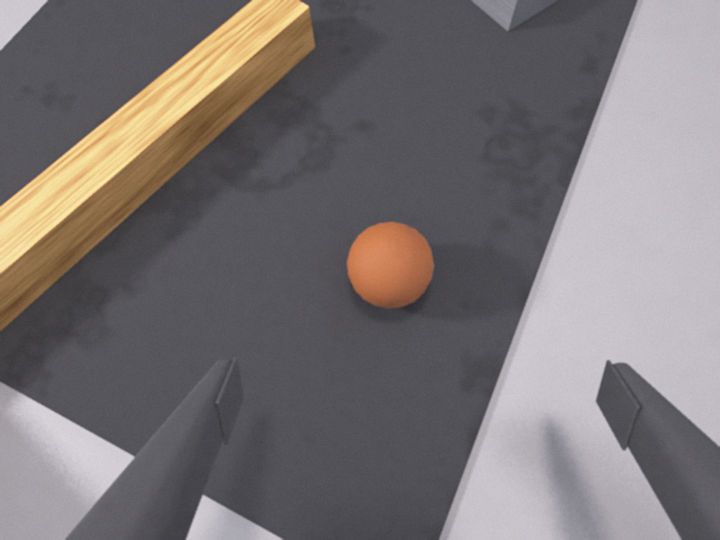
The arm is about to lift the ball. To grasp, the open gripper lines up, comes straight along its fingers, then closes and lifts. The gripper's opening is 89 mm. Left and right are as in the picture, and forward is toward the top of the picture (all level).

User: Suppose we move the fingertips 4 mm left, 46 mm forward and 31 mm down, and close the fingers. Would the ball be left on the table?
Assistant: No.

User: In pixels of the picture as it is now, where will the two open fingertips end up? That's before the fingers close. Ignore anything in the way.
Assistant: (265, 258) and (526, 258)
